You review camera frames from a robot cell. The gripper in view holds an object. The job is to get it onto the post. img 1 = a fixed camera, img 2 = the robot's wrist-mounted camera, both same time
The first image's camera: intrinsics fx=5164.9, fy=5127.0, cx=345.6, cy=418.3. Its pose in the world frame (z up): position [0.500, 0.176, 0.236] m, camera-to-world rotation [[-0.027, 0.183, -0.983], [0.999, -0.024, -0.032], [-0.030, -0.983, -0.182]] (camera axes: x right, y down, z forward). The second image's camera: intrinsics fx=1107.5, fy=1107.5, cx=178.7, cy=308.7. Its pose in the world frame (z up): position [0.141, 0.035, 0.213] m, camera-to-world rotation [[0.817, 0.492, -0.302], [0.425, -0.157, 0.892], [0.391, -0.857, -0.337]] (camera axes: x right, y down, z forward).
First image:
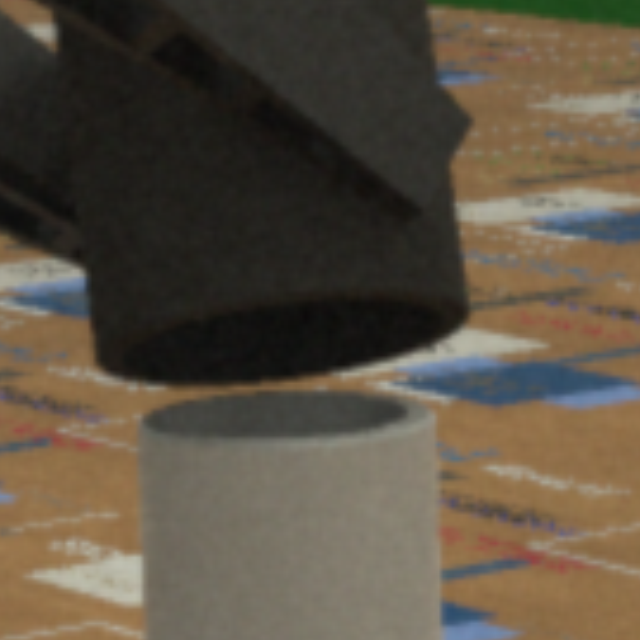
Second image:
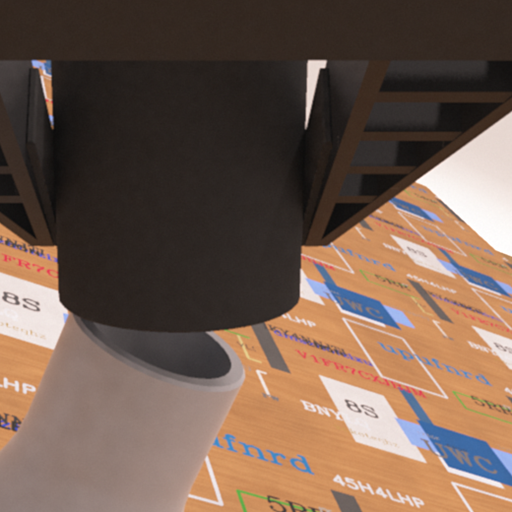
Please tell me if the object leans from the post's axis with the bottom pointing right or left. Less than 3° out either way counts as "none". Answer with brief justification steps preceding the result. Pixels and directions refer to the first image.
Bottom at [283, 341]
10 mm back along its center line: [267, 220]
If it were straight, that would be at [279, 216]
The difference has a component of 12.0 px left
At about 12.68 px/mm, that's 12.0 / 12.68 = 0.9 mm
Its top leans asin(0.9 / 10) = 5° that way, so its bottom points right
=> Right

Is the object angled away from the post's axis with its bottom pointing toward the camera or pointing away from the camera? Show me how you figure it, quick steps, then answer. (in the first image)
If it were straight, the object would be seen about 80° from end-on
It's seen about 103° from end-on
Its top leans 103 - 80 = 23° away from the camera, so its bottom points toward the camera
=> Toward

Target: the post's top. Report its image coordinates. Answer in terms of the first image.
[286, 415]

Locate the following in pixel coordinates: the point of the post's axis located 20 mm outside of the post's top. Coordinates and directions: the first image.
[277, 166]

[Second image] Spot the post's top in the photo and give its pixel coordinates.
[161, 336]

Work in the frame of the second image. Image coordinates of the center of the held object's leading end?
[179, 295]

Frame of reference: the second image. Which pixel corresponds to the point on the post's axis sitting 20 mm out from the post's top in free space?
[225, 195]

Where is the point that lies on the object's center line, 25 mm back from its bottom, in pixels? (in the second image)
[179, 92]

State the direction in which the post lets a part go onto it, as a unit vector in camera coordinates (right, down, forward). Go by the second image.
[-0.39, 0.86, 0.34]

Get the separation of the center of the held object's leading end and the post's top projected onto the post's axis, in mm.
6.0 mm

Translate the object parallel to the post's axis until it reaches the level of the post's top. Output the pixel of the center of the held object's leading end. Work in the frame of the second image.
[160, 336]

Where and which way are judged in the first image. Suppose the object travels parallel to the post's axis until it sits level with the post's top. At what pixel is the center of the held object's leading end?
[285, 415]
